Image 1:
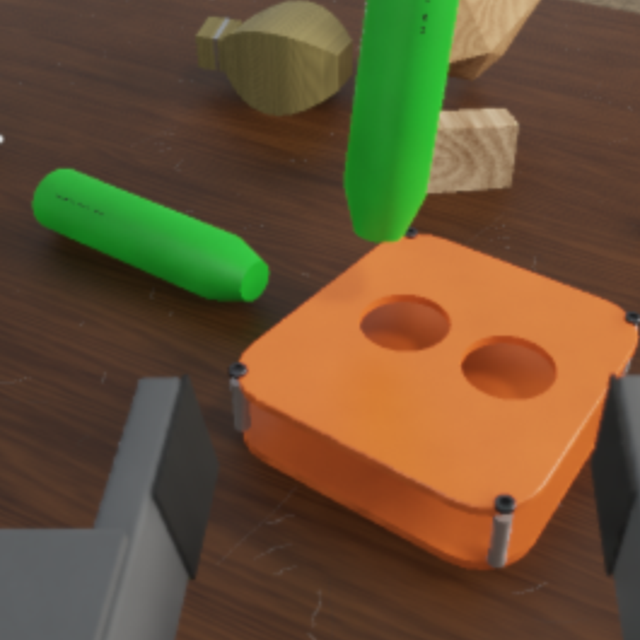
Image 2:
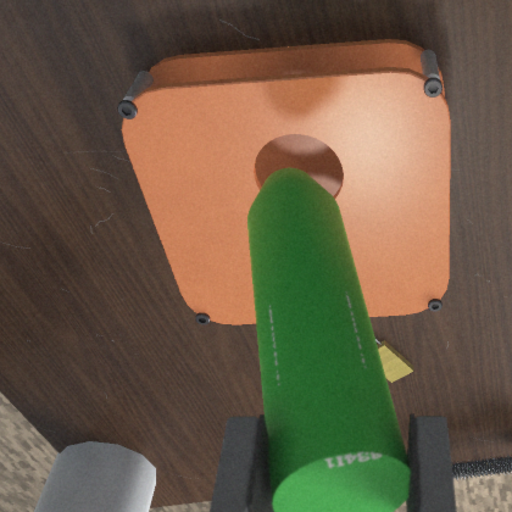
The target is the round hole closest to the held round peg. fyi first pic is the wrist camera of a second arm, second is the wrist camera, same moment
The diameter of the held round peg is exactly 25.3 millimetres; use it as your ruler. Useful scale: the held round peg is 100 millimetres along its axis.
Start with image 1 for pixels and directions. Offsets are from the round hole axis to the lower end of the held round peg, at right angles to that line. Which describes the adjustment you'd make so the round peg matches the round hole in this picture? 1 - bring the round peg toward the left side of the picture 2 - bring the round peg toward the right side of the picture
2
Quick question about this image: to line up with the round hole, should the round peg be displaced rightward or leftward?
It should be displaced rightward.
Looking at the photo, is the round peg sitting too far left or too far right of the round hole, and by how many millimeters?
Too far left, 9.5 mm
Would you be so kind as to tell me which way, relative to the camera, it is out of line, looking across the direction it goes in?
Away from the camera
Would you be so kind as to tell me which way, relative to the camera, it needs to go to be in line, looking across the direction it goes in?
Toward the camera
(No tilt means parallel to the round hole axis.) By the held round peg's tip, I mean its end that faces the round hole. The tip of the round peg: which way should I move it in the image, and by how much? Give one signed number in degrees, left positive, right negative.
-6°
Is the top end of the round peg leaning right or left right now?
Right
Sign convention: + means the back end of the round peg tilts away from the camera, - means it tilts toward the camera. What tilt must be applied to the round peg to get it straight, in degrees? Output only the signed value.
-9
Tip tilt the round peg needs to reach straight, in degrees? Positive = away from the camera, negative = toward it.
+9°
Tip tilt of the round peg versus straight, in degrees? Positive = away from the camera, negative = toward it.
-9°
